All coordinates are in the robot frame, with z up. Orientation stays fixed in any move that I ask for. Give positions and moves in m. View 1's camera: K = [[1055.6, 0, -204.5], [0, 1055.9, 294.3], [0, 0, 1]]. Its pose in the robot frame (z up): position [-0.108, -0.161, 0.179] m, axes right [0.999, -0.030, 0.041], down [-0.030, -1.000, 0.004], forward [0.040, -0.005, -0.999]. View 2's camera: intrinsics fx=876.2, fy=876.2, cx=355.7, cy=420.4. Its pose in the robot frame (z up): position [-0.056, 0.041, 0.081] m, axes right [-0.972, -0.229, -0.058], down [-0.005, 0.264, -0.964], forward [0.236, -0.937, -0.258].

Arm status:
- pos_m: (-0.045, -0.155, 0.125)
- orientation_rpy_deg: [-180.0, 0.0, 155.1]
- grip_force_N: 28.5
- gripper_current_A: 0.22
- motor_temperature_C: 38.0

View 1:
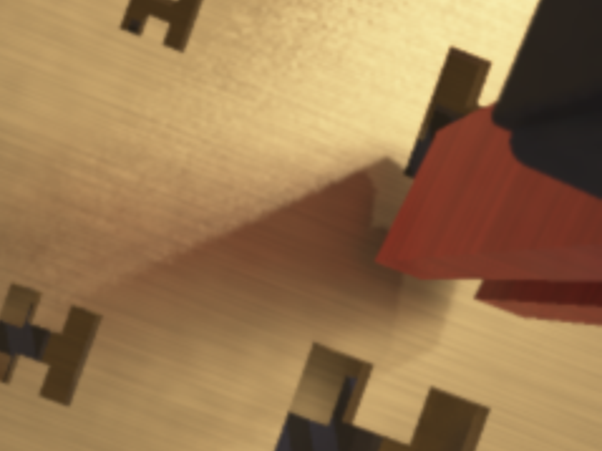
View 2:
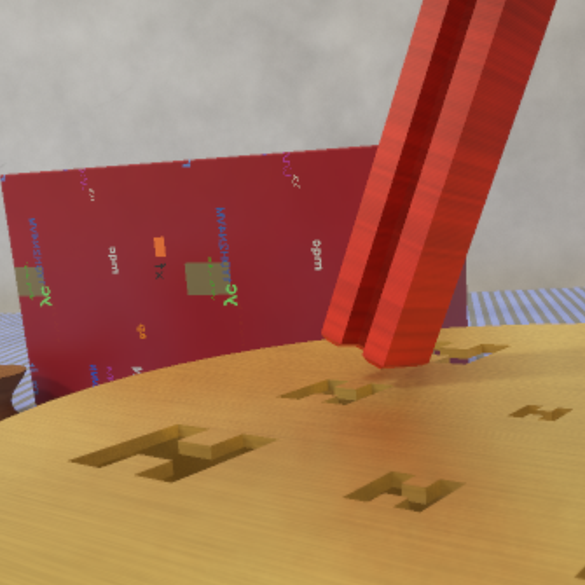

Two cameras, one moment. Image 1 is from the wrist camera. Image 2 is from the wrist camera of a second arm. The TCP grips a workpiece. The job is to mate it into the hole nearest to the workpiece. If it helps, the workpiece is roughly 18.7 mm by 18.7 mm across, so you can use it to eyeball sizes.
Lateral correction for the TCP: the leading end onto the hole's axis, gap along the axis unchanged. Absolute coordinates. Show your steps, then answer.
Now at (-0.045, -0.155, 0.125)
Move by (0.006, 0.013, 0.000)
x: -0.045 + 0.006 = -0.039
y: -0.155 + 0.013 = -0.142
z: 0.125 + 0.000 = 0.125
Answer: (-0.039, -0.142, 0.125)
